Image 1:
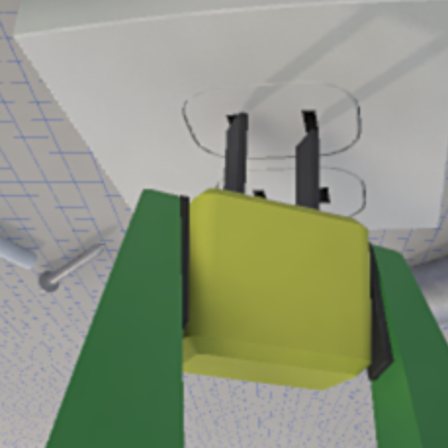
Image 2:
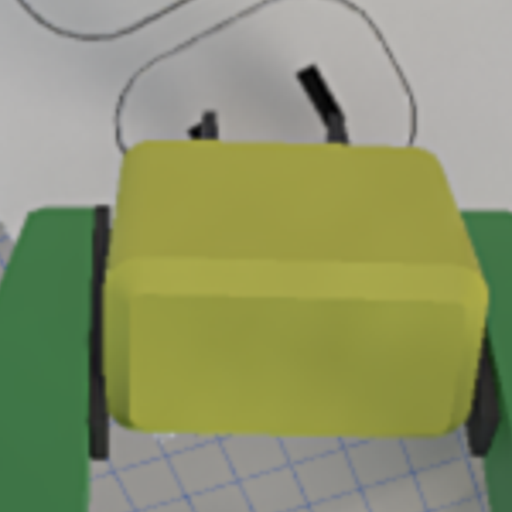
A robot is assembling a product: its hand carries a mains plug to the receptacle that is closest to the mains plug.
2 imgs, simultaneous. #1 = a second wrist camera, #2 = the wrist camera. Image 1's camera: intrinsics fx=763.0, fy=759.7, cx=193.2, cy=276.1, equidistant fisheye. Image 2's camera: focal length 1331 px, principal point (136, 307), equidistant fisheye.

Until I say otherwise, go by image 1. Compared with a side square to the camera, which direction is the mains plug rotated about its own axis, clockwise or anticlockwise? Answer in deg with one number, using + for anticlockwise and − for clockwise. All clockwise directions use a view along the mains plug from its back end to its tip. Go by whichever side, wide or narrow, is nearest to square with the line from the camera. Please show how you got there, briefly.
Across its tip, its midline runs from (233, 119) to (311, 138)
Square to the camera, that would run from (230, 128) to (315, 130)
So it's rolled about 23° clockwise
Answer: -23
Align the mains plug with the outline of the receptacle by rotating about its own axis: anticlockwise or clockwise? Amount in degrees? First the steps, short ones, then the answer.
Across its tip, its midline runs from (233, 119) to (311, 138)
Matched to the receptacle, that would run from (231, 131) to (315, 126)
So it's rolled about 31° clockwise
Answer: Anticlockwise, 31°
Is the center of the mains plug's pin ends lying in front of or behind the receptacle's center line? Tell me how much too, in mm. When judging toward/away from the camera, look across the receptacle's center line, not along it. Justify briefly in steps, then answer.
Image 1: tip at (272, 128), receptacle at (273, 123)
Image 2: tip at (271, 139), receptacle at (266, 124)
Let g be the gap along the axis, d the offset away from image 1's camera, and s the offset to the right in image 1
s ≈ -0.1 mm
In image 1 it looks 0.9 mm out along the axis: 0.84 g + 0.54 d = 0.9
In image 2 it looks 1.5 mm out along the axis: 0.4 g - 0.89 d + 0.22 s = 1.5
Solving: g = 1.7 mm, d = -1.0 mm
Answer: In front, 1.0 mm
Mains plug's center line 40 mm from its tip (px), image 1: (266, 361)
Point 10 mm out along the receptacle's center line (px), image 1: (272, 174)
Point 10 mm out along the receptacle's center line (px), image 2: (271, 165)
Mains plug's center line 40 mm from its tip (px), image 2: (294, 353)
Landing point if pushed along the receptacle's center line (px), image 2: (270, 132)
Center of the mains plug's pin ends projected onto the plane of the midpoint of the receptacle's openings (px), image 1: (272, 120)
